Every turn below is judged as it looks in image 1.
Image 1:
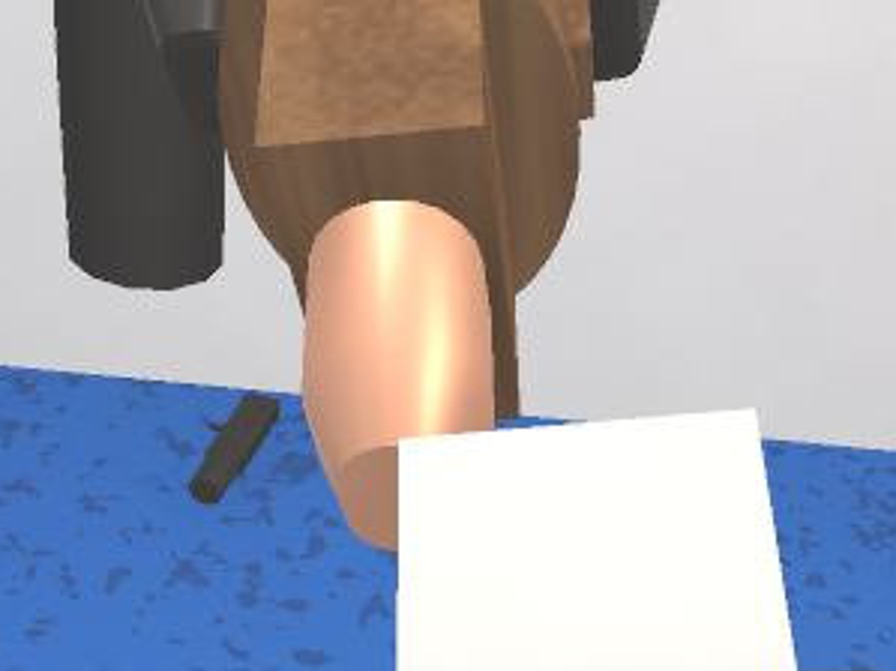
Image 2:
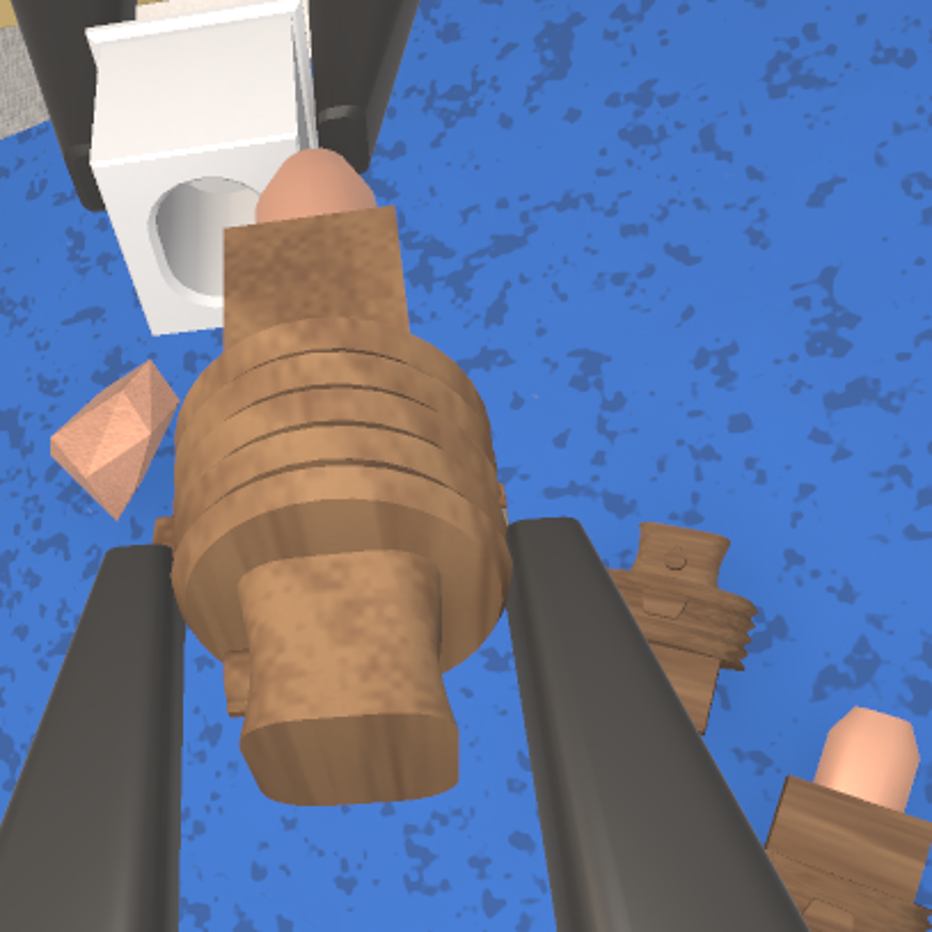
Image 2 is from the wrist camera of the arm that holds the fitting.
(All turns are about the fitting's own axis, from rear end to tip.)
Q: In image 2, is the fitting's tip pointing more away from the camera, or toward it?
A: Away

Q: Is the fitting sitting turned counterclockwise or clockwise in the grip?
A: Clockwise

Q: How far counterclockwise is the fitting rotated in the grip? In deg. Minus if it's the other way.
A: -3
